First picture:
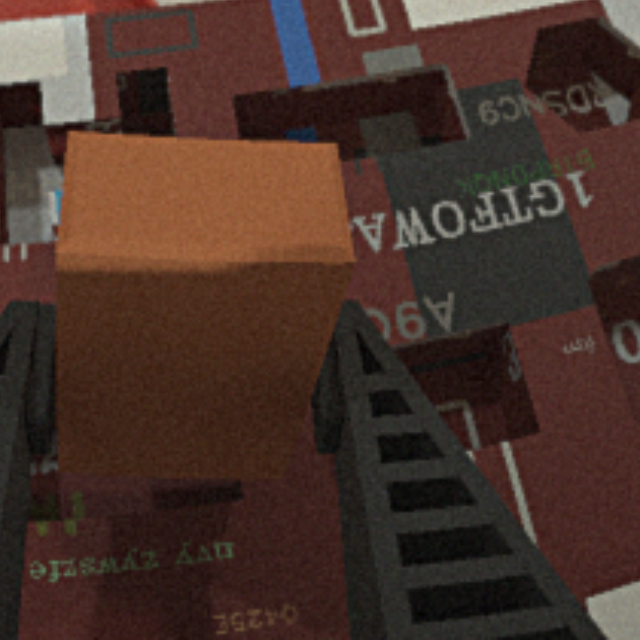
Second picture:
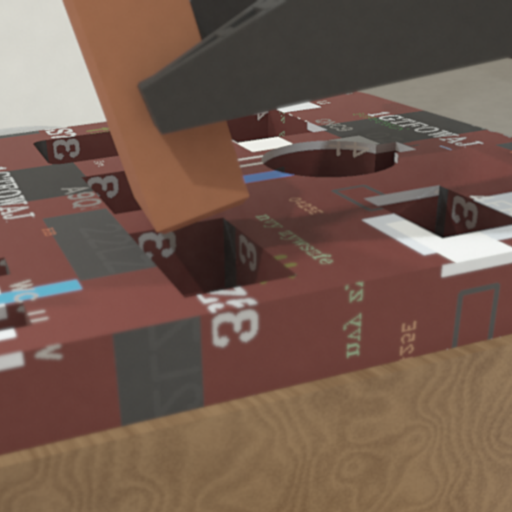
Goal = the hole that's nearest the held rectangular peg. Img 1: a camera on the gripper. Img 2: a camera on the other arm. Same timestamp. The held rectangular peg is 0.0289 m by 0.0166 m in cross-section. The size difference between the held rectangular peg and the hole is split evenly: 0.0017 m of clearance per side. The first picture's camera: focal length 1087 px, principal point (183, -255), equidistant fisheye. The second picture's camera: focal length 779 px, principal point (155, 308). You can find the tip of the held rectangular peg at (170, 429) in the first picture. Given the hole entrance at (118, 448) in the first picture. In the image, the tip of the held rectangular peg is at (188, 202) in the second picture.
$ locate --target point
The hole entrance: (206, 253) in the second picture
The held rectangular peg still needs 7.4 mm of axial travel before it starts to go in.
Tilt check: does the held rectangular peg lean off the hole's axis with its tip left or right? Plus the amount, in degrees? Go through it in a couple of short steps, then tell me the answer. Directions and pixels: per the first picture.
Tip at (170, 429)
50 mm back along its center line: (204, 199)
If it were straight, that would be at (155, 309)
The difference has a component of 48.7 px right
At about 10.27 px/mm, that's 48.7 / 10.27 = 4.7 mm
Its tail end leans asin(4.7 / 50) = 5° that way, so its tip points left
Answer: 5° left

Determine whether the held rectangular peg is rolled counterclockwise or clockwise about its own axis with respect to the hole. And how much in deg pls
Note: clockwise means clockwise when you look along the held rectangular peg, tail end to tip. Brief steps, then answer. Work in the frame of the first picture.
Across its tip, its midline runs from (70, 423) to (268, 430)
Matched to the hole, that would run from (71, 435) to (267, 419)
So it's rolled about 8° clockwise
Answer: 8° clockwise

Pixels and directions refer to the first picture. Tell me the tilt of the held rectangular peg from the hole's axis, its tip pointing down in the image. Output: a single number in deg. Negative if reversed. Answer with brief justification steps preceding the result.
Tip at (170, 429)
50 mm back along its center line: (204, 199)
If it were straight, that would be at (155, 309)
The difference has a component of 117.2 px up in the image
At about 9.13 px/mm, that's 117.2 / 9.13 = 12.8 mm
Its tail end leans asin(12.8 / 50) = 15° that way, so its tip points down in the image
Answer: 15

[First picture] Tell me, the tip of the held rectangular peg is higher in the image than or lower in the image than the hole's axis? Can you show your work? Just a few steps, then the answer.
Tip at (170, 429), hole at (118, 448)
Gap along the axis ≈ 7.4 mm
Pushed straight in, it lands at (171, 440)
Its miss has a component of 8.5 px up in the image
Scale that way ≈ 6.56 px/mm
Offset = 8.5 / 6.56 = 1.3 mm
Answer: higher

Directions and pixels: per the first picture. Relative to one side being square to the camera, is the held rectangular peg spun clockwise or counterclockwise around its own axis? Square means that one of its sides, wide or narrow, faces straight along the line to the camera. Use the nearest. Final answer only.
counterclockwise
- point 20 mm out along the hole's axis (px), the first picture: (106, 415)
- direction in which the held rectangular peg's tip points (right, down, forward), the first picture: [-0.08, 0.90, 0.43]
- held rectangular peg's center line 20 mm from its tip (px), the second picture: (152, 97)
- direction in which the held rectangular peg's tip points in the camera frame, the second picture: [0.33, 0.87, 0.37]
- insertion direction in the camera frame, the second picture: [0.06, 0.90, 0.44]
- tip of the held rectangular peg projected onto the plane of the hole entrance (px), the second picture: (190, 239)
